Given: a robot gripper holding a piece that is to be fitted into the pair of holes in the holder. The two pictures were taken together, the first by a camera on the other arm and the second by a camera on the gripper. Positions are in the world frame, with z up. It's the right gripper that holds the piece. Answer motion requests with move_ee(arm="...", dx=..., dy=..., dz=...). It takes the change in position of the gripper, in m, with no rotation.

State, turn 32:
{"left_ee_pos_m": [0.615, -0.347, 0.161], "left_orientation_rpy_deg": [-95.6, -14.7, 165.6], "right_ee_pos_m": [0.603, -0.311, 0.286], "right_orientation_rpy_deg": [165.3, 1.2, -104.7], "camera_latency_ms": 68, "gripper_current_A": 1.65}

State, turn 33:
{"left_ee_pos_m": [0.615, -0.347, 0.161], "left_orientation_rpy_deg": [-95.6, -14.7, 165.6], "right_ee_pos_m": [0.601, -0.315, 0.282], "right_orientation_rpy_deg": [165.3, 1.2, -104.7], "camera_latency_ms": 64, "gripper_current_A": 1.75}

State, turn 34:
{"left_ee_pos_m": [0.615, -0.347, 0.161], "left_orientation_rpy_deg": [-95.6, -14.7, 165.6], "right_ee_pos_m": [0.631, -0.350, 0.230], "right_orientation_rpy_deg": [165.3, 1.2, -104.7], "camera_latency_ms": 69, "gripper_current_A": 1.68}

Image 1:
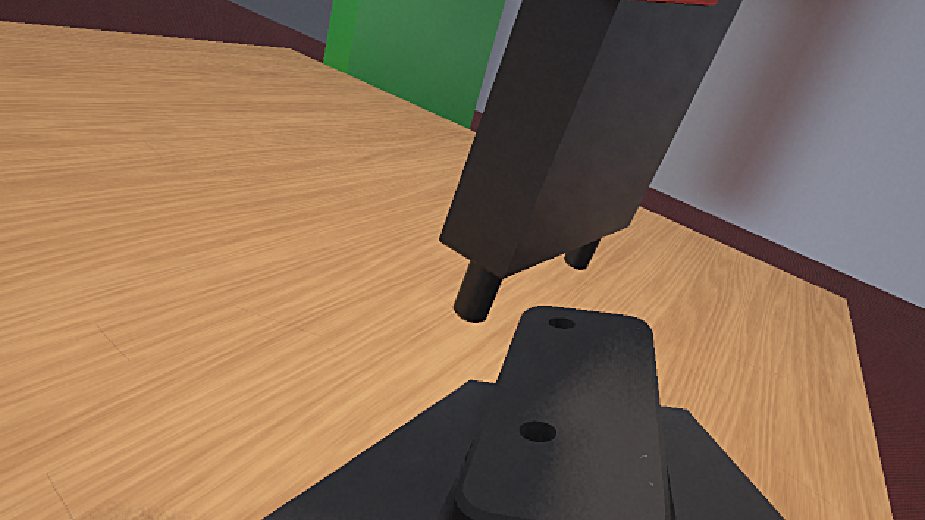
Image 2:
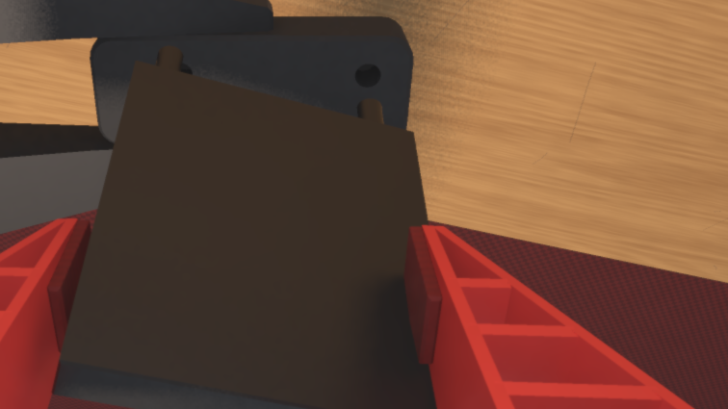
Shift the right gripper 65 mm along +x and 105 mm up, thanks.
move_ee(arm="right", dx=0.065, dy=0.000, dz=0.105)
